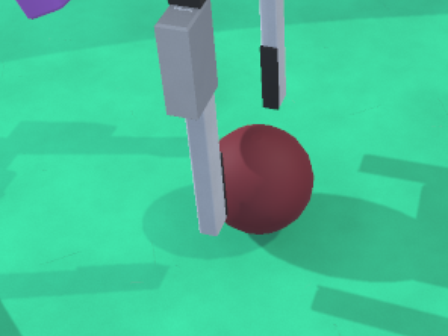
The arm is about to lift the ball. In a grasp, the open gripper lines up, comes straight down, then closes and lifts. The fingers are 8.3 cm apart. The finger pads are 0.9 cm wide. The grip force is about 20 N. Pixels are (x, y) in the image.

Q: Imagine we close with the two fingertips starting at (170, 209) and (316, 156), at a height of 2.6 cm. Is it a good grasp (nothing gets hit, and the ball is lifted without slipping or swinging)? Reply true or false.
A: true
